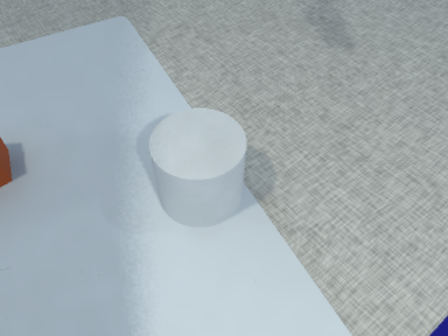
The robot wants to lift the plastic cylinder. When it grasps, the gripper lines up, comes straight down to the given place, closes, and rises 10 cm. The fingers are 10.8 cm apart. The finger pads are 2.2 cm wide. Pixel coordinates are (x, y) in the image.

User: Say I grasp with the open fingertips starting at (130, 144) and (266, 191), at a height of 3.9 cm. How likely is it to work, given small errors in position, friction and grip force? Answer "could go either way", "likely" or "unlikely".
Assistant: likely
